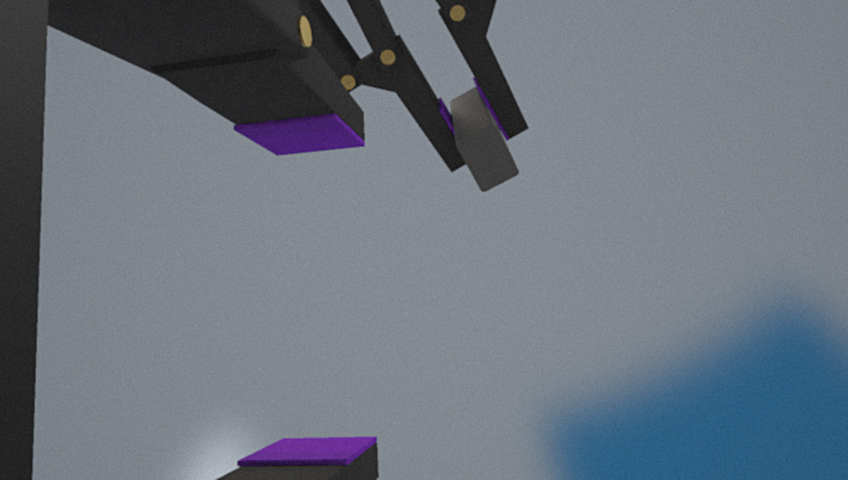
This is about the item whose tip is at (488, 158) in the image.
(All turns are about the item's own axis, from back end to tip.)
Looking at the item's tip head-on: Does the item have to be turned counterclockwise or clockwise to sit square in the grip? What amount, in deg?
counterclockwise, 2°
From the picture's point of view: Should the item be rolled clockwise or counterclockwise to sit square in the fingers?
counterclockwise
